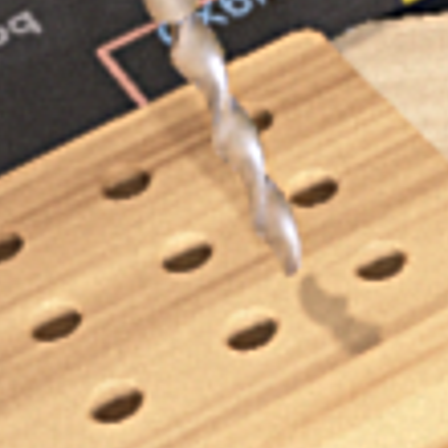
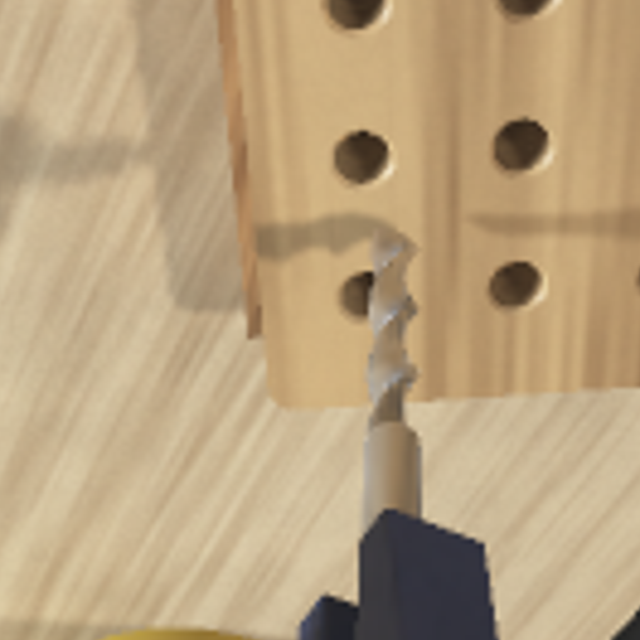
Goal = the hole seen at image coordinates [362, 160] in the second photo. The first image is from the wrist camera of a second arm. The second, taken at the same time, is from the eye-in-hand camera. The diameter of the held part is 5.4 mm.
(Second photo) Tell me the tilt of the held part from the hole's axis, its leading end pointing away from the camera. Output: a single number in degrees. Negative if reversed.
6
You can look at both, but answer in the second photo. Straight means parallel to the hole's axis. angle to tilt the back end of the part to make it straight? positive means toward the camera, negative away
-6°
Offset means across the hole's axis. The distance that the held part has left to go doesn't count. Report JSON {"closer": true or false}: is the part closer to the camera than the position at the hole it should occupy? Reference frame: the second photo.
{"closer": false}
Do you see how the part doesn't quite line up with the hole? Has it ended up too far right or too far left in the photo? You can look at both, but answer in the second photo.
It's ended up too far right.
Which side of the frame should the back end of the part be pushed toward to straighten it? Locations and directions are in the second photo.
Right
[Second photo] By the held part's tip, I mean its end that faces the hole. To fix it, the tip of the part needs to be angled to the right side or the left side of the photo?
It needs to be angled to the left side.
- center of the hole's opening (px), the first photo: (250, 329)
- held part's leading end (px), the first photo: (290, 260)
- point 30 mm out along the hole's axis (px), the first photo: (183, 137)
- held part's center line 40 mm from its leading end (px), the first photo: (182, 22)
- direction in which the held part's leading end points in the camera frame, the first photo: [0.16, 0.63, 0.76]
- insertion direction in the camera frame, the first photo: [0.12, 0.72, 0.68]
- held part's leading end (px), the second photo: (395, 241)
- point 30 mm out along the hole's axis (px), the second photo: (377, 315)
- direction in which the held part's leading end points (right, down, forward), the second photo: [0.06, -0.68, 0.73]
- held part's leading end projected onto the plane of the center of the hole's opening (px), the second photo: (393, 223)
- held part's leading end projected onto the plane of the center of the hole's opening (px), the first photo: (297, 283)
